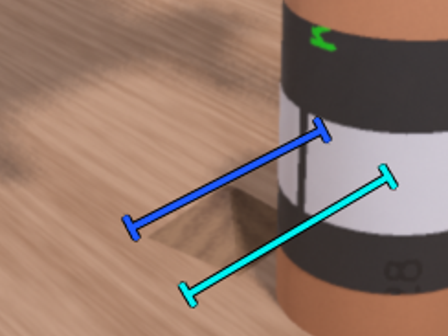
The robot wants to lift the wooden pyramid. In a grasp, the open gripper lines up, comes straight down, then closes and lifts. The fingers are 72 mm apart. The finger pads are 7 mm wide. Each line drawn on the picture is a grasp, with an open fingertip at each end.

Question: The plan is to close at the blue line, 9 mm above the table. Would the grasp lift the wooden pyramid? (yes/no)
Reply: no
